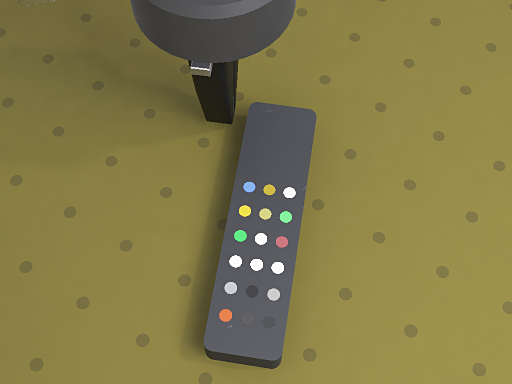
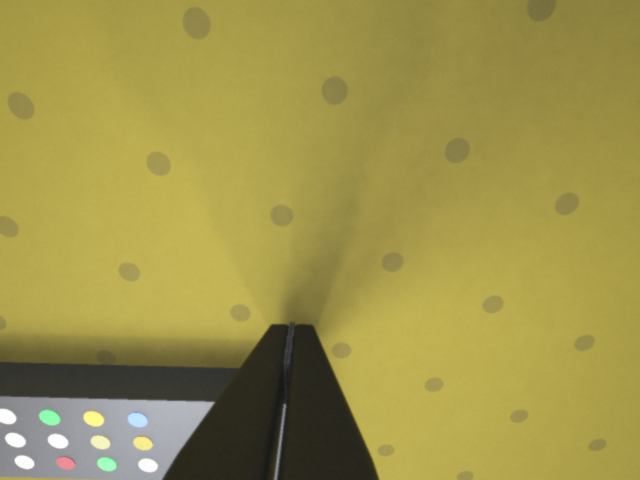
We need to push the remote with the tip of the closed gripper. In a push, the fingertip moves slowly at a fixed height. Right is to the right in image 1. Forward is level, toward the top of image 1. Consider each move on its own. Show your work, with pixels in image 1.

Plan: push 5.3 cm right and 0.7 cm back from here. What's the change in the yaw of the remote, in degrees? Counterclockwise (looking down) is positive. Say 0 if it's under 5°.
Center of mass: (264, 226)
Path: (221, 113) to (304, 124)
Looking along the push, its line passes 7.6 cm left of the center of mass.
Pushing on the left turns it clockwise.
Answer: -23

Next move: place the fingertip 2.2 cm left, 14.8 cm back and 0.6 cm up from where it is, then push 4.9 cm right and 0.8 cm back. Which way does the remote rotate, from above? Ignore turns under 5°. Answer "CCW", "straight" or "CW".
Center of mass: (264, 226)
Path: (174, 335) to (263, 349)
Looking along the push, its line passes 7.4 cm right of the center of mass.
Pushing on the right turns it counterclockwise.
Answer: CCW
